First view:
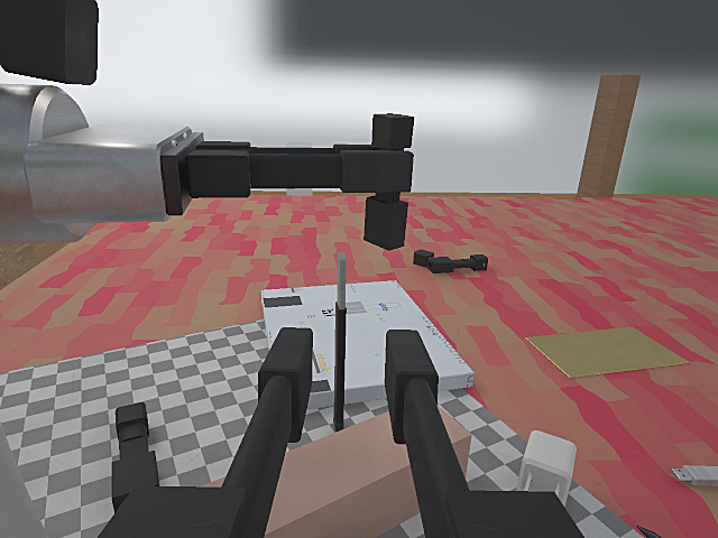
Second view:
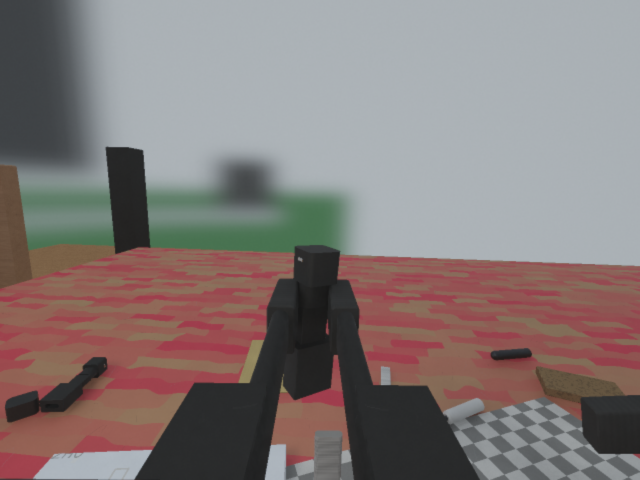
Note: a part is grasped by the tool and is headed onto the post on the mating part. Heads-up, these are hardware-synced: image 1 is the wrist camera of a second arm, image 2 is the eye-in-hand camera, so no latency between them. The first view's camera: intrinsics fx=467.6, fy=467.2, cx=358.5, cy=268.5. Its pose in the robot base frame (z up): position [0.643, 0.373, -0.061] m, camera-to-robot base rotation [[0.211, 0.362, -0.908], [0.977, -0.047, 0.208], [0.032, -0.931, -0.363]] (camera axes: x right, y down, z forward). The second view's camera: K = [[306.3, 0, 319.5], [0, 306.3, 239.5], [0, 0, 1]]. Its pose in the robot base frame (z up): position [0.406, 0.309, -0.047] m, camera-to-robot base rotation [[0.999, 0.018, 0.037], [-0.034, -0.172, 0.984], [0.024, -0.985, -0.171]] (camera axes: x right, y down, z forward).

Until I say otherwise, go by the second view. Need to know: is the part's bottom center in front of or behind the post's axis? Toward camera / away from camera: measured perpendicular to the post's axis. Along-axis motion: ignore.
behind
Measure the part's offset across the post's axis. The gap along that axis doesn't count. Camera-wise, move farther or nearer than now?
Nearer
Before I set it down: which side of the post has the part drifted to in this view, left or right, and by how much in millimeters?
Left, 10.0 millimeters
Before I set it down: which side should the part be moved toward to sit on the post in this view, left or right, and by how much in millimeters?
Right, 10.0 millimeters
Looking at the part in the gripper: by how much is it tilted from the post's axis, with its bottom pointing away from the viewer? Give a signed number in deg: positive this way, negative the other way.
-1
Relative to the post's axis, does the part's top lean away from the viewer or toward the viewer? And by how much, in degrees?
1° away
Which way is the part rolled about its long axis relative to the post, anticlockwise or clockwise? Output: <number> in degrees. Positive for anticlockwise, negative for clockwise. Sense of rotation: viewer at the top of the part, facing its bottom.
+32
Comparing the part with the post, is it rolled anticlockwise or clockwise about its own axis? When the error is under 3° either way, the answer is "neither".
anticlockwise
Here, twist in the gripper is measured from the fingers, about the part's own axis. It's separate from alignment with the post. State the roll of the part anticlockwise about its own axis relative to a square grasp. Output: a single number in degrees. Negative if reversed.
+32
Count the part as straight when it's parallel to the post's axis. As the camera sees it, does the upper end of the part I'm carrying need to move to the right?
No
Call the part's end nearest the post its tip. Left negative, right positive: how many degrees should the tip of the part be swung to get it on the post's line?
3°
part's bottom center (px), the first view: [383, 243]
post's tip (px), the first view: [341, 255]
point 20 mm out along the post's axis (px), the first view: [342, 218]
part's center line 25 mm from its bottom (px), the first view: [387, 199]
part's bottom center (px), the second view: [306, 386]
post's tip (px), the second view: [328, 433]
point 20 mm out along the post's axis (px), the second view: [330, 388]
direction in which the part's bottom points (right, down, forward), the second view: [-0.07, 0.98, 0.16]
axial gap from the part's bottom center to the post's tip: 3.1 mm
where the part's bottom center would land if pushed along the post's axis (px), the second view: [306, 392]
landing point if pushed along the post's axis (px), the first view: [383, 248]
